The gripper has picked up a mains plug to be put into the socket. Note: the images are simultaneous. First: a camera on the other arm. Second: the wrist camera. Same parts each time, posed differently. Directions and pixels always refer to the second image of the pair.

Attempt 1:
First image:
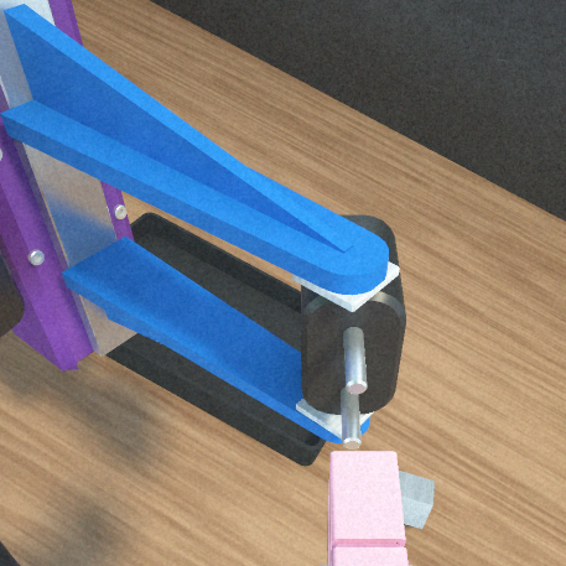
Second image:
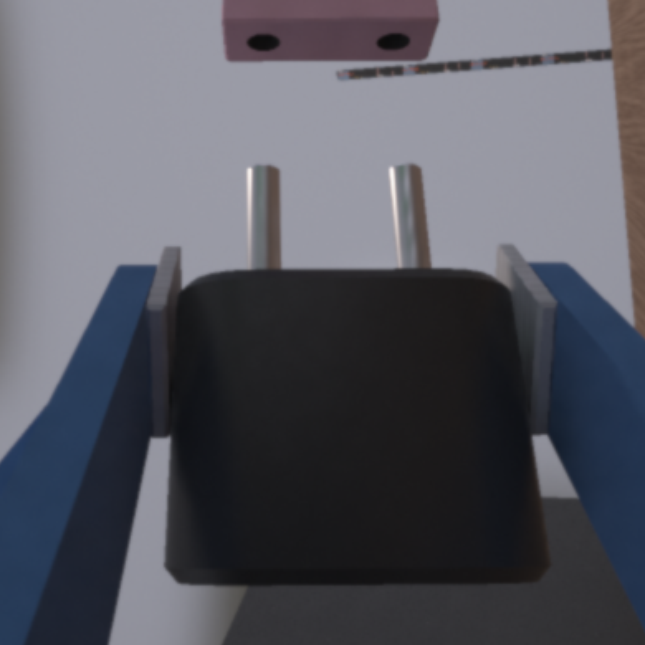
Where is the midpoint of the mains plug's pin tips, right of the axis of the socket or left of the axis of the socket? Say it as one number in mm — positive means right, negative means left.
0.0

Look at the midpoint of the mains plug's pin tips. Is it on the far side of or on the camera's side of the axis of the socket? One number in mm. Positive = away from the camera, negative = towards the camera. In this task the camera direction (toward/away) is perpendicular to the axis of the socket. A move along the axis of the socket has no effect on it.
0.0

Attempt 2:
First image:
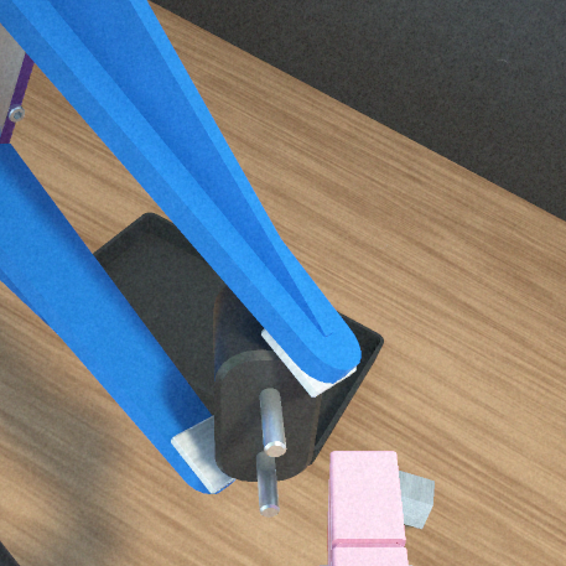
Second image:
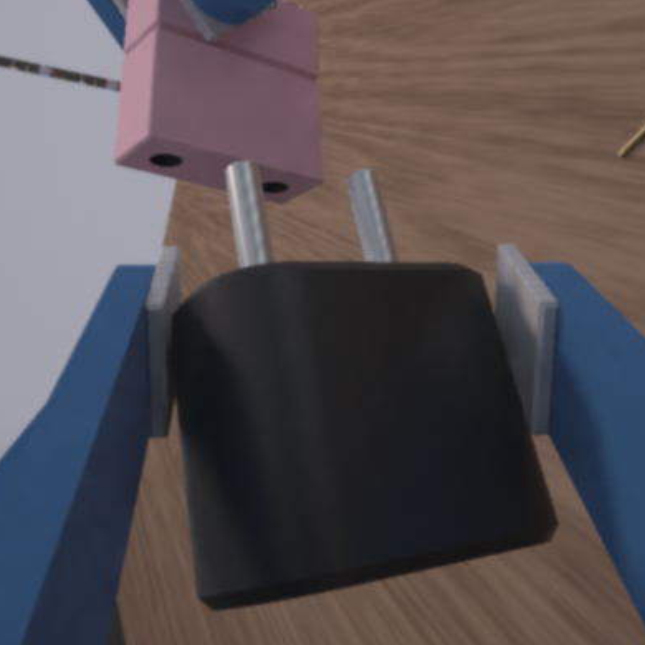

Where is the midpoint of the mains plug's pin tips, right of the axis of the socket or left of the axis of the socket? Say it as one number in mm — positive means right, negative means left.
11.7

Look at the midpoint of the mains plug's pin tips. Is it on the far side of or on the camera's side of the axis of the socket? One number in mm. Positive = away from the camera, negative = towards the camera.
-12.8

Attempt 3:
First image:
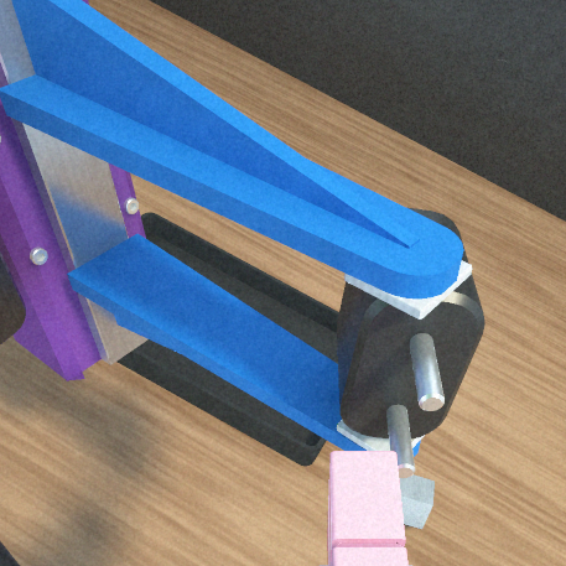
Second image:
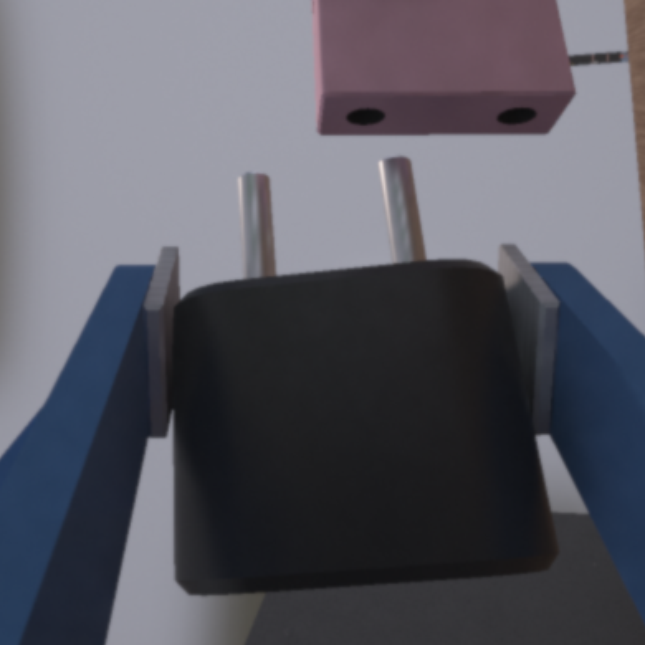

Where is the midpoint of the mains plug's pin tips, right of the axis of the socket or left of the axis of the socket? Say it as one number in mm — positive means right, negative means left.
-15.7

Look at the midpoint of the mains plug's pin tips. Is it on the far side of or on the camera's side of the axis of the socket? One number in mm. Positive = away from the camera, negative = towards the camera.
7.7

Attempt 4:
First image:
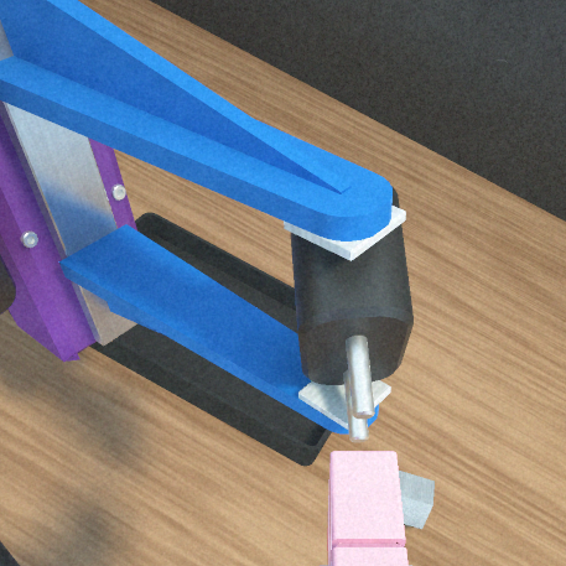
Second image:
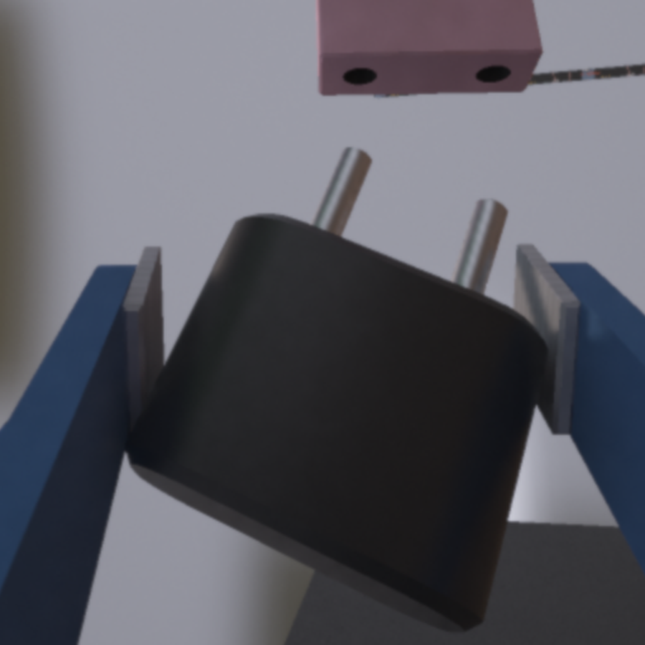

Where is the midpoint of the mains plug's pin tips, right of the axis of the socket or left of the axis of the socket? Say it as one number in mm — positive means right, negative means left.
-1.7

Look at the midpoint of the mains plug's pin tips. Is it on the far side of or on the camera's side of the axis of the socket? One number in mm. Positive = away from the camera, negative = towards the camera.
1.0

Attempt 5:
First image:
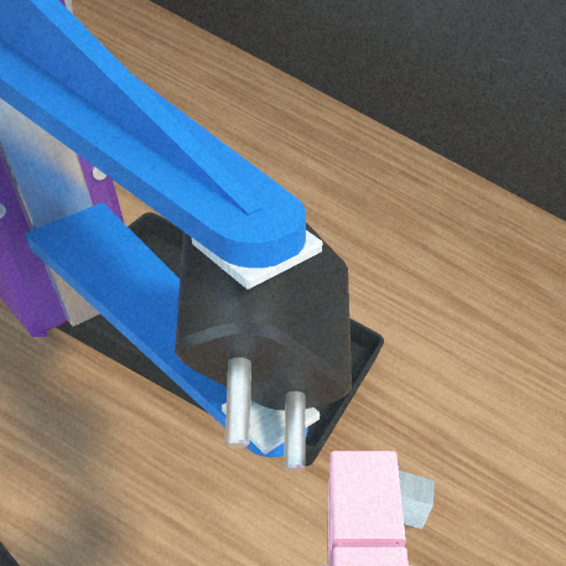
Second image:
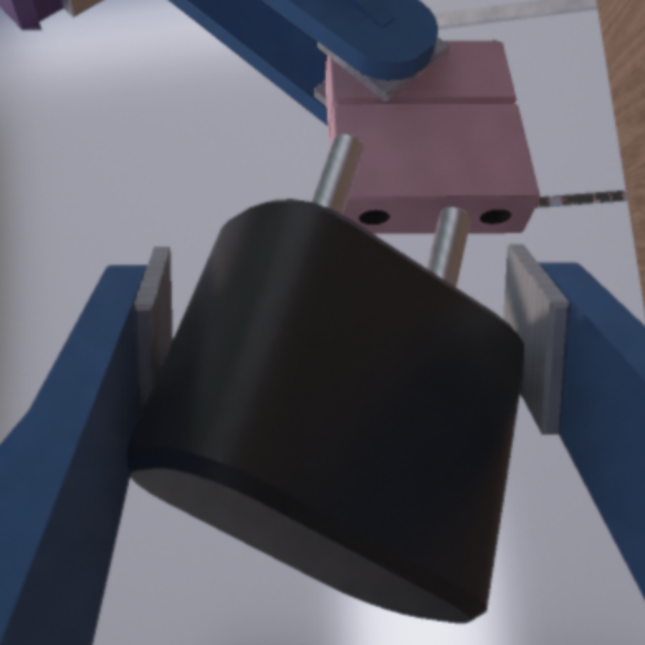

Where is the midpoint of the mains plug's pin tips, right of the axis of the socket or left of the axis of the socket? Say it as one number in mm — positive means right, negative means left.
-3.7

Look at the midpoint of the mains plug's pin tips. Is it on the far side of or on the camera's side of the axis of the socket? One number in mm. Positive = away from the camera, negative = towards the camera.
-18.7

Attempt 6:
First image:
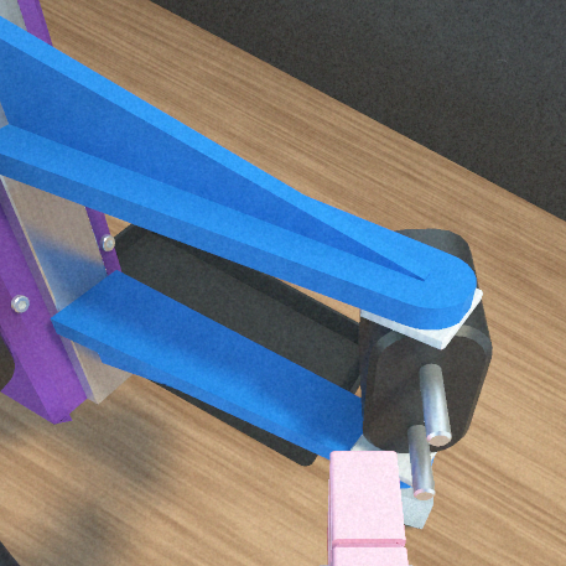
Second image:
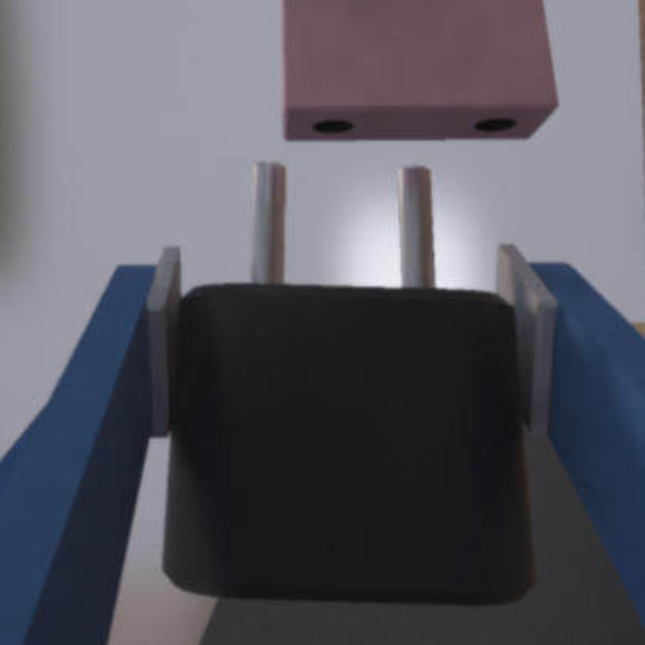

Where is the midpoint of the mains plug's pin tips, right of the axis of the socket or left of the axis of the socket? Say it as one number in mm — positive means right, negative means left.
-9.2

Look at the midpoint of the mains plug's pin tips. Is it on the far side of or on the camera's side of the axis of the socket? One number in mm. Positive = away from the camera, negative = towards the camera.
12.2
